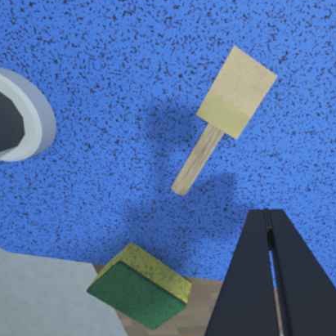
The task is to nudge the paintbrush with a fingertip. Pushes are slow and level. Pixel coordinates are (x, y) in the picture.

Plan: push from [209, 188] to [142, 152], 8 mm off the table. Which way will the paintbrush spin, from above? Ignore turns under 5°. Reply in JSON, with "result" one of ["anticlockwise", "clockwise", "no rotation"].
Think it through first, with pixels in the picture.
In the picture, it goes mostly left.
The center of mass is at [220, 121].
The push's line passes below the center of mass.
Pushing left, below the center of mass, turns it clockwise.
Answer: {"result": "clockwise"}
